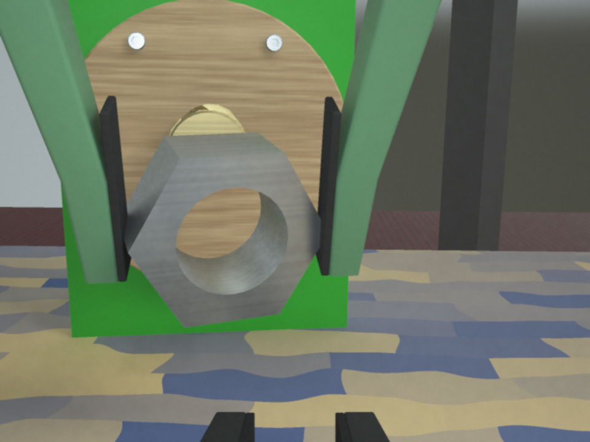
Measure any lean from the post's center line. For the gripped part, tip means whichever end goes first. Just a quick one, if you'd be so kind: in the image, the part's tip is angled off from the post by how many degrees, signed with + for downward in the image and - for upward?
-9°
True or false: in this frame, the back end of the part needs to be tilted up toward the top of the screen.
True
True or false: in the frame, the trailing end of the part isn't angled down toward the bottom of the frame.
False
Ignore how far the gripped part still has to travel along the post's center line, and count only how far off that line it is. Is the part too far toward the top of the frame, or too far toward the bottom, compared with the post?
Too far toward the bottom
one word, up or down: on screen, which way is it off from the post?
down
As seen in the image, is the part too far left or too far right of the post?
Too far right
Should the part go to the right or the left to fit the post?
It should go to the left.
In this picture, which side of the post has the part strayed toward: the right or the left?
It has strayed toward the right.
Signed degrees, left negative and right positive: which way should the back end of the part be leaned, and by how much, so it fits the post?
-13°
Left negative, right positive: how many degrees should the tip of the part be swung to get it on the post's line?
13°
